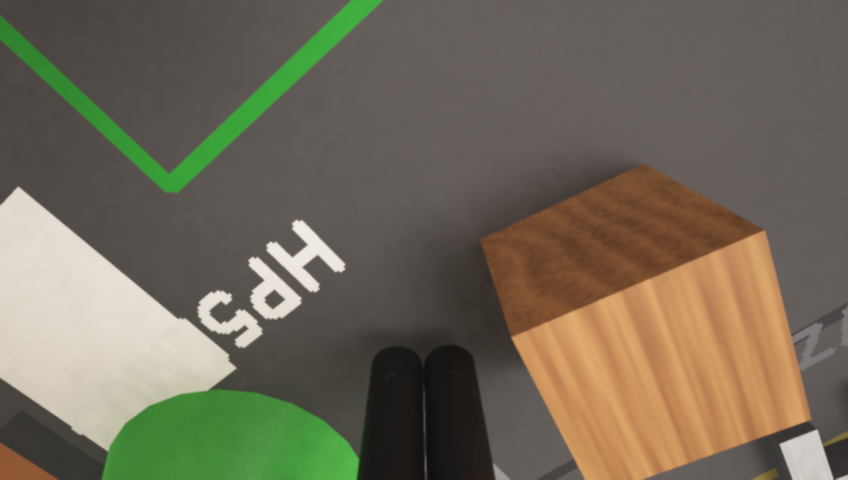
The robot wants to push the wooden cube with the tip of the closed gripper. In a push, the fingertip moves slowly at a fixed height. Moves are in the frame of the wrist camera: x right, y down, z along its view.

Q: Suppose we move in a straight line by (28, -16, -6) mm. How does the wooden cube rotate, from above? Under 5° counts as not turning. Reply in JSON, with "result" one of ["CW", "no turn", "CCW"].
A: {"result": "no turn"}
